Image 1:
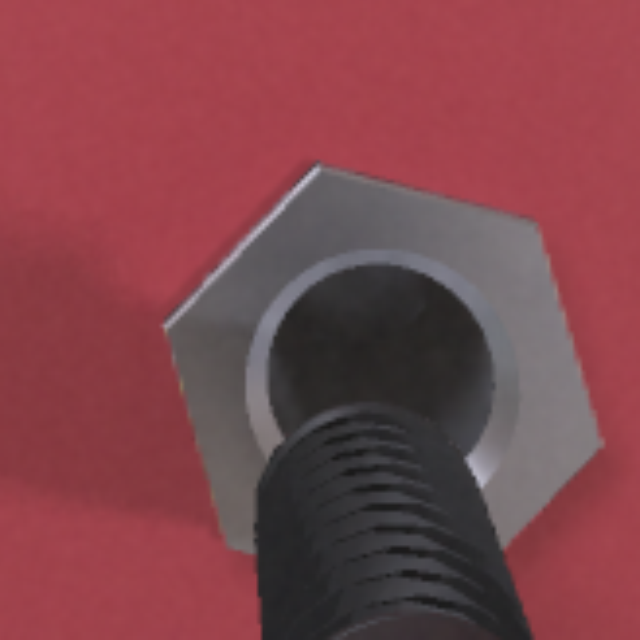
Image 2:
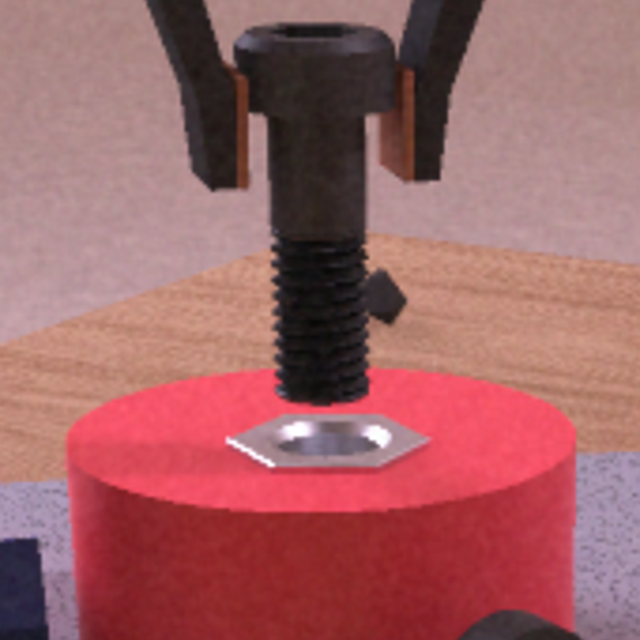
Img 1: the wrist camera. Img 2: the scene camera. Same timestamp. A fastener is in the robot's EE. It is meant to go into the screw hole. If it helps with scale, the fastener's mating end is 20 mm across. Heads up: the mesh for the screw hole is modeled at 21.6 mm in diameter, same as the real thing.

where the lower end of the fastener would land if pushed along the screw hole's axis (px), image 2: (324, 447)
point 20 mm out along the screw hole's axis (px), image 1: (406, 486)
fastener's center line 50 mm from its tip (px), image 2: (316, 145)

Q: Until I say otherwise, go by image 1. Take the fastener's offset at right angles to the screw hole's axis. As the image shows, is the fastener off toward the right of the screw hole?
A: No

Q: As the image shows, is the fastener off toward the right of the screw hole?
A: No
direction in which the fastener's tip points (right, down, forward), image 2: [-0.01, 0.91, 0.41]
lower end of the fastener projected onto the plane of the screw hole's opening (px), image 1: (358, 455)

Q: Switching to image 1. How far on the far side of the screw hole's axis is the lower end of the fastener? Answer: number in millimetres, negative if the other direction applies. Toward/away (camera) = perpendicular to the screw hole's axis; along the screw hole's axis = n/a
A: 6

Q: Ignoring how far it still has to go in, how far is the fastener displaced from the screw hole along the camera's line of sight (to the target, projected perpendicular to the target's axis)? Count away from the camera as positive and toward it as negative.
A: +6 mm
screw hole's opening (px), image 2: (328, 438)
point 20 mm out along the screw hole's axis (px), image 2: (326, 344)
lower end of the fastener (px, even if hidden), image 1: (369, 513)
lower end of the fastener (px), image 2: (322, 393)
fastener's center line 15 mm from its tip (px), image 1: (387, 607)
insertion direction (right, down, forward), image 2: [-0.01, 0.91, 0.41]
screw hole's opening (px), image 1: (382, 387)
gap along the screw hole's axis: 11 mm
